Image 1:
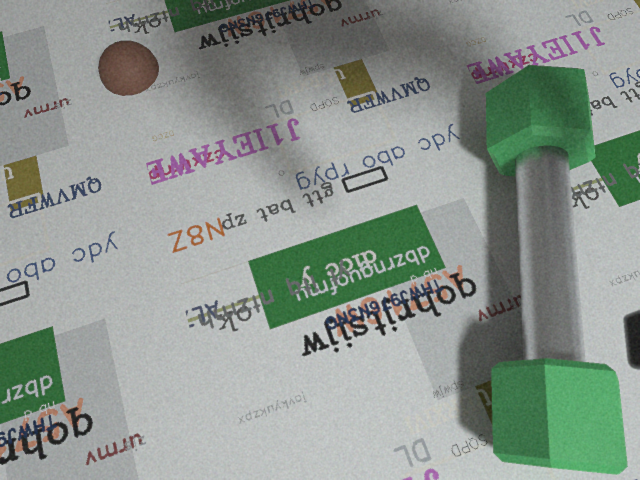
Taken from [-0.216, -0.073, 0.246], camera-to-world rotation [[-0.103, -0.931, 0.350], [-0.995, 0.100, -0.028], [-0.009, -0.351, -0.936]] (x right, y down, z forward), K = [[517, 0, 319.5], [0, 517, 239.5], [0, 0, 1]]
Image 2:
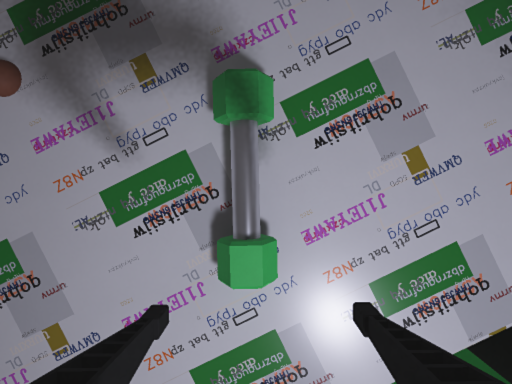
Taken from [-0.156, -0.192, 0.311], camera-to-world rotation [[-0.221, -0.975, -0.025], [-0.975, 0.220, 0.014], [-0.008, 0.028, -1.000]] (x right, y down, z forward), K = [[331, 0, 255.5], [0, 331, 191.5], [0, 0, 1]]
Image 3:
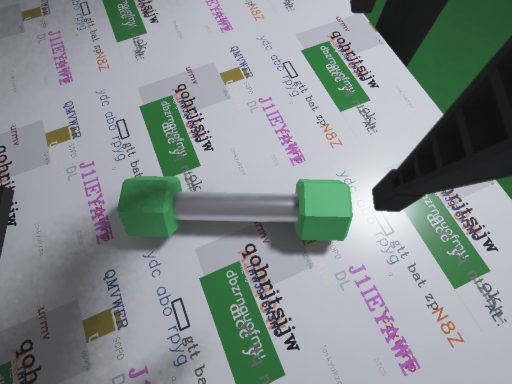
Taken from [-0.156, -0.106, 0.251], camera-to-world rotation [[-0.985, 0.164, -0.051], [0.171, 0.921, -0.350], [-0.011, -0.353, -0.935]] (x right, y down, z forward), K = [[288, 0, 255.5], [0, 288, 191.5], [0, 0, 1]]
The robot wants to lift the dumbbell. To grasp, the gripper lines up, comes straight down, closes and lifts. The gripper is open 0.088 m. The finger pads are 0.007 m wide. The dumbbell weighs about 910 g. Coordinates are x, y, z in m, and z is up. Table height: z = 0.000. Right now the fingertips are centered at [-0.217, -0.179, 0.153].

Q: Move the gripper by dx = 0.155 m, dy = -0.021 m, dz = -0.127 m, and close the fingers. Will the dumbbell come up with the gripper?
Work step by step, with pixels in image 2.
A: Open fingertips: [191, 74] and [294, 72]
Their height above the table: 0.026 m
Way in: clear.
The fingers overlap it by 0.018 m from their tips.
They meet a corner or a slope.
That's too steep for friction to hold.
Answer: No.

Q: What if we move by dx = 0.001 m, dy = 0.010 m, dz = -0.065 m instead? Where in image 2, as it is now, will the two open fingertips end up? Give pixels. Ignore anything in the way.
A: [180, 277] and [310, 276]

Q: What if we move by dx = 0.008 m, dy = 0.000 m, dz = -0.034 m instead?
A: [182, 277] and [332, 275]

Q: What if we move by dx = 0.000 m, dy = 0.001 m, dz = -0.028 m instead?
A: [180, 295] and [335, 293]

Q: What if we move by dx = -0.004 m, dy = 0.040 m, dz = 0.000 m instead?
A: [90, 339] and [272, 337]

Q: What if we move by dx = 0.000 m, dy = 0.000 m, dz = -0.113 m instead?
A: [206, 259] and [313, 258]

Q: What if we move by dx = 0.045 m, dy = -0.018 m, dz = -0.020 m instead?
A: [192, 212] and [356, 209]

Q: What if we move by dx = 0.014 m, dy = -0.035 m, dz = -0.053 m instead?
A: [240, 248] and [378, 246]

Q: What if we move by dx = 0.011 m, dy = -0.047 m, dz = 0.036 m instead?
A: [259, 297] and [498, 294]
